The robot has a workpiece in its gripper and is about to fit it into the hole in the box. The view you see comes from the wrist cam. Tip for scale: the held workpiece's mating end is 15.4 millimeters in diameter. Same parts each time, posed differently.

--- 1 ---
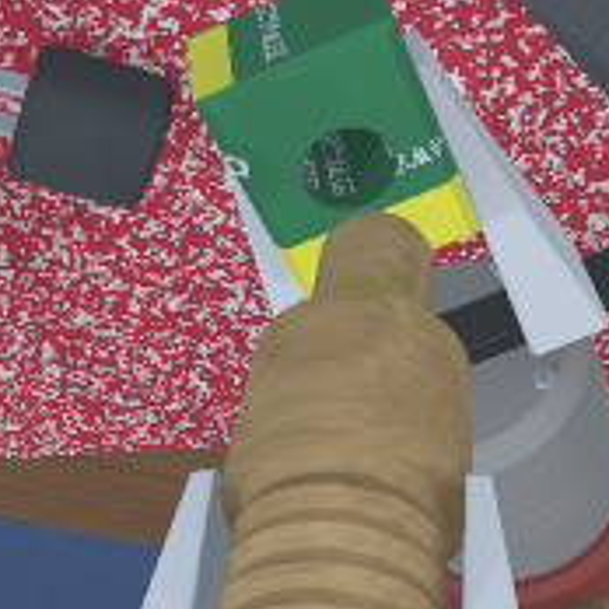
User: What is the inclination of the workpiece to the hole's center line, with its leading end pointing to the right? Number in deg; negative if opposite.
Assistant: 15
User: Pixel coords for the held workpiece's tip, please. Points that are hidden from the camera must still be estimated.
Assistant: [378, 249]
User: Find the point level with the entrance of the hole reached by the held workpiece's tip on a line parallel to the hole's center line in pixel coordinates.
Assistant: [346, 135]
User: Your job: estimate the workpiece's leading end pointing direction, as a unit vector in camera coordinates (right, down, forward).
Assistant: [0.02, -0.72, 0.69]

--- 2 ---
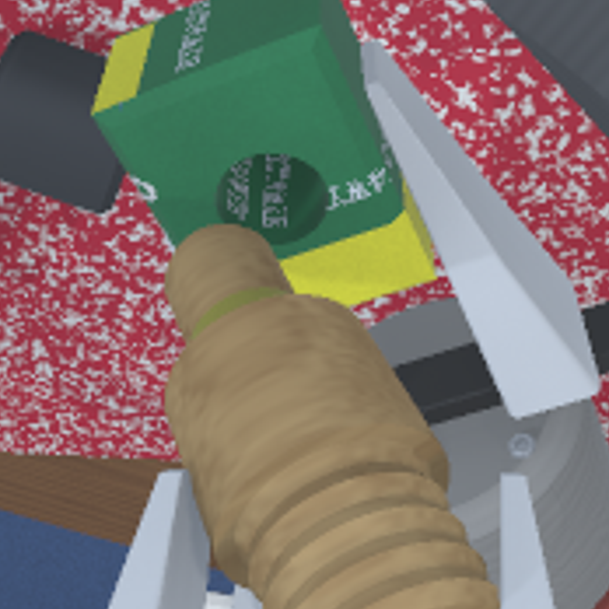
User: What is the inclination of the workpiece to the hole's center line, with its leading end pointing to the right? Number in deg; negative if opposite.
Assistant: -20
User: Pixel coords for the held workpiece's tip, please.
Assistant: [214, 263]
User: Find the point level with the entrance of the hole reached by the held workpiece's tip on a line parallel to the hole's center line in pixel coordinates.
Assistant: [218, 228]
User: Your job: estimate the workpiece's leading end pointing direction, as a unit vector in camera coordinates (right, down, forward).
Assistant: [-0.44, -0.67, 0.59]

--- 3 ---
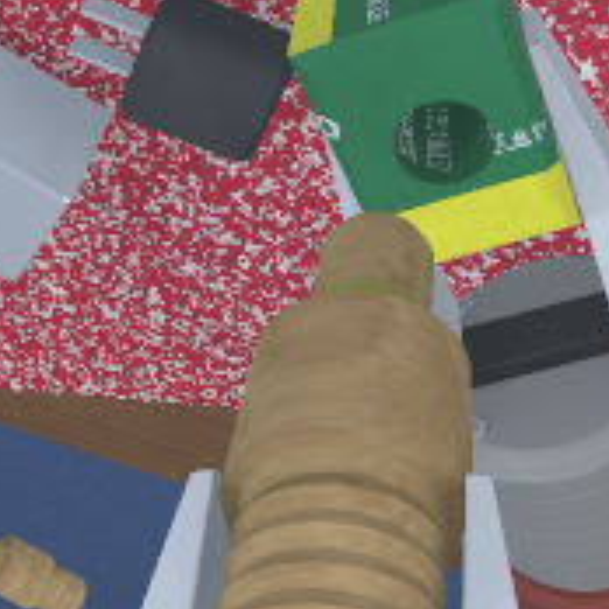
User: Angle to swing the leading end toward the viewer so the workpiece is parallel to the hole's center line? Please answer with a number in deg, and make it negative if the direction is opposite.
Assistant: 0
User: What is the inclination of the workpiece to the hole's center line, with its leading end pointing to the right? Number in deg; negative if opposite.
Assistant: 4
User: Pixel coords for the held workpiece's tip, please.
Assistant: [378, 249]
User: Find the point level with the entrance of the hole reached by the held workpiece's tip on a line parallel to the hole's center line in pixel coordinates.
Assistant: [380, 146]
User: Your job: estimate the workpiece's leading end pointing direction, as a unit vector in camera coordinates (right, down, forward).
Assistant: [0.02, -0.72, 0.69]

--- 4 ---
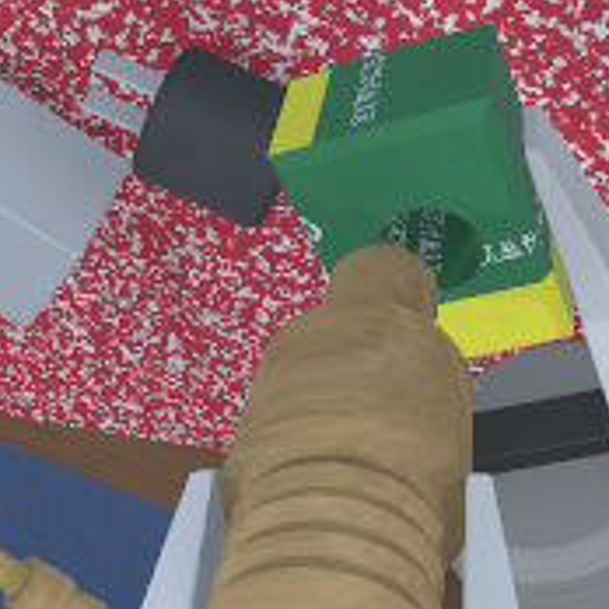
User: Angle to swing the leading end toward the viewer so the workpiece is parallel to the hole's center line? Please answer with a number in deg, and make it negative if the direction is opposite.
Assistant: 7
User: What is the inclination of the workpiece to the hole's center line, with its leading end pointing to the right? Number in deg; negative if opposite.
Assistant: 2
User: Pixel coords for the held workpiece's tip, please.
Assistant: [384, 284]
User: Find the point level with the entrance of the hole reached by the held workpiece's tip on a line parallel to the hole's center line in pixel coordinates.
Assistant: [390, 240]
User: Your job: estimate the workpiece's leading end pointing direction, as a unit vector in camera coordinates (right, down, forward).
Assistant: [0.04, -0.62, 0.78]

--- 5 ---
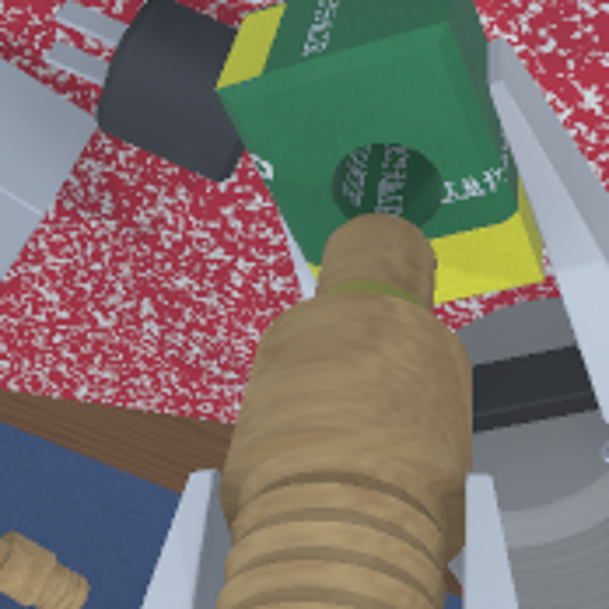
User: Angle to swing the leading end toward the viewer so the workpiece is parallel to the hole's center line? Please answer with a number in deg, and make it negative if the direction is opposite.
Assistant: 0
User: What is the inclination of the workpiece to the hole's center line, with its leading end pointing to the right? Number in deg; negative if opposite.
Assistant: 1
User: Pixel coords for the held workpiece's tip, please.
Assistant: [381, 251]
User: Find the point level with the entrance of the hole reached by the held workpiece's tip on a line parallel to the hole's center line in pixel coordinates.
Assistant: [386, 215]
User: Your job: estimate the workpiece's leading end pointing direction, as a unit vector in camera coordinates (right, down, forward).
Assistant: [0.03, -0.72, 0.69]

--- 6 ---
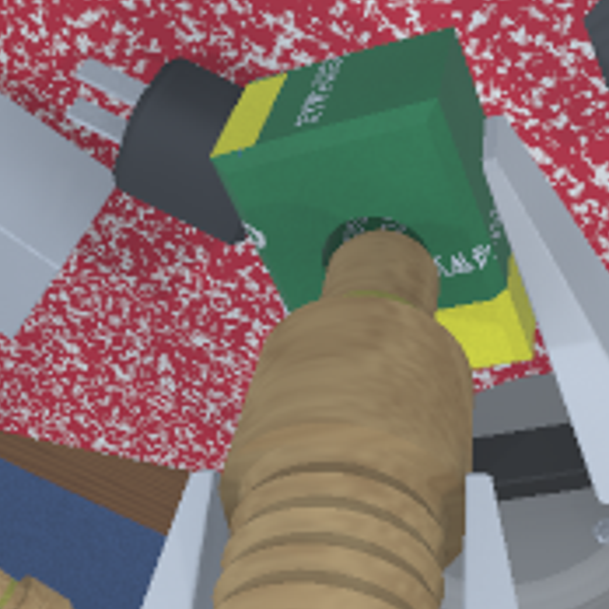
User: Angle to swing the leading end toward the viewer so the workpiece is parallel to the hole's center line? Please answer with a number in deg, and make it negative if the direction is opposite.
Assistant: 2
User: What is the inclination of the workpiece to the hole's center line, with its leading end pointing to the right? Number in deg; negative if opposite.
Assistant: -2
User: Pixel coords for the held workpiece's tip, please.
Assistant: [385, 269]
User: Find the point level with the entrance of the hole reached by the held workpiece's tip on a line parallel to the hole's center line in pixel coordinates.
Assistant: [387, 258]
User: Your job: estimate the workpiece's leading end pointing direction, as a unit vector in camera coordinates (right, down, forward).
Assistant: [0.04, -0.66, 0.75]

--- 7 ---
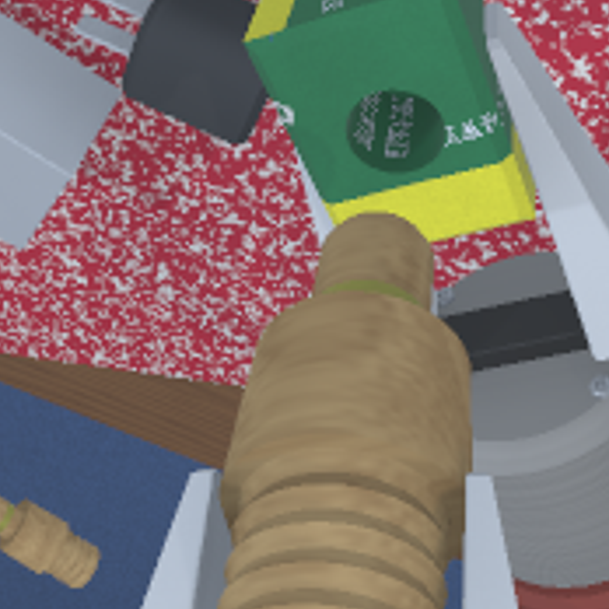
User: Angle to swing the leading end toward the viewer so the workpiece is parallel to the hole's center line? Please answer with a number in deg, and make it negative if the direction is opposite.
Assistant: 0
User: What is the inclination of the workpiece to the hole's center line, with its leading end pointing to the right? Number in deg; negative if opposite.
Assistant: 0
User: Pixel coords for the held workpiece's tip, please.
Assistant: [378, 249]
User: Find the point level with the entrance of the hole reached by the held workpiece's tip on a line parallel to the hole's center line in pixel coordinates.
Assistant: [395, 132]
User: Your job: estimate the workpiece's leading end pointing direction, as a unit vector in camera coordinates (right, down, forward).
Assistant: [0.02, -0.72, 0.69]

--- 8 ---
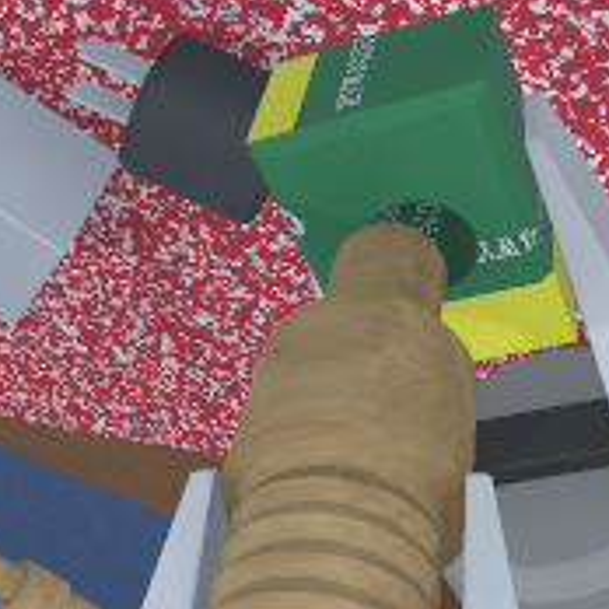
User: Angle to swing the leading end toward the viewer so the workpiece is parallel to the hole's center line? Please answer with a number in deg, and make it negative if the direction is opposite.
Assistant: 1
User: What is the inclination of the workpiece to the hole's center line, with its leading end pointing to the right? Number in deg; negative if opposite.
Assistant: 2
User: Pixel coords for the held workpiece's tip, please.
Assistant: [392, 261]
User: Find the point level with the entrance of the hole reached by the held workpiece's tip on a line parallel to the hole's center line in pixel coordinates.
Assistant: [392, 259]
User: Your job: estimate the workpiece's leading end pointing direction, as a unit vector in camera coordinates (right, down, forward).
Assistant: [0.07, -0.69, 0.72]
